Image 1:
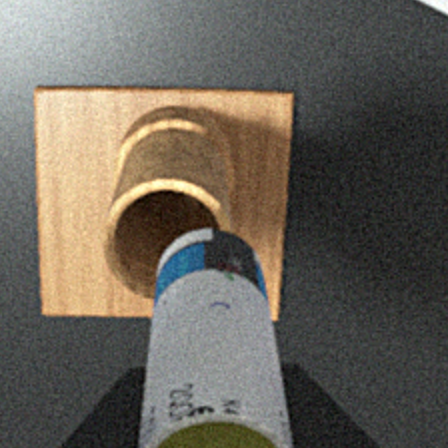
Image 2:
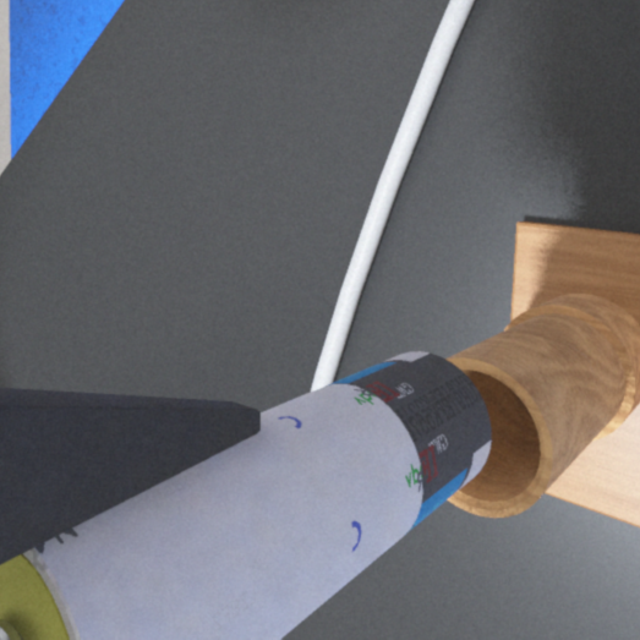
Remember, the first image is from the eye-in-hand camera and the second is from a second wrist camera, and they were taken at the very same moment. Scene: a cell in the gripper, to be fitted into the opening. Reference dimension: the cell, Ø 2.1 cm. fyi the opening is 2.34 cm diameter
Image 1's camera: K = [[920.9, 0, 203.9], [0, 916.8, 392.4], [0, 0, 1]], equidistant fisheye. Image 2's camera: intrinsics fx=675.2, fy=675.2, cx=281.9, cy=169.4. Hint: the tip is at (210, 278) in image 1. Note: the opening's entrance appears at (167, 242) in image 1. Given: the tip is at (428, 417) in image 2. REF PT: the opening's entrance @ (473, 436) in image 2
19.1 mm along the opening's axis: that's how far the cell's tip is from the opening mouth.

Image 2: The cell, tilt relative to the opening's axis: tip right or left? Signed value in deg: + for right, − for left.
0.0

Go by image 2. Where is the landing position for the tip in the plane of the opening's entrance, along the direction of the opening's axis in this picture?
(478, 387)

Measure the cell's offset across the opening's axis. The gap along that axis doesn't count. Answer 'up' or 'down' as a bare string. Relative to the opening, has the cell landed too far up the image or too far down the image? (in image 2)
up

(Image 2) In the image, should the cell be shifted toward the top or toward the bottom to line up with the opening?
Toward the bottom

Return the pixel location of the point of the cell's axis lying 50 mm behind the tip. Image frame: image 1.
(214, 406)

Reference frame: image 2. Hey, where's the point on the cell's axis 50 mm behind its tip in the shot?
(197, 556)

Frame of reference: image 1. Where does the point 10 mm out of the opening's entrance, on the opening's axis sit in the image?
(165, 258)

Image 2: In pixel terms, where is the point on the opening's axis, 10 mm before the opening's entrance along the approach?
(448, 454)

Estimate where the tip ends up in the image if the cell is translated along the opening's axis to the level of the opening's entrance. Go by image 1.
(209, 245)

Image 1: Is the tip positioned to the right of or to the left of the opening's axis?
Right

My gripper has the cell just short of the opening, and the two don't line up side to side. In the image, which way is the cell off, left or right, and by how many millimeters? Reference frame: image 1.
Right, 9.1 mm
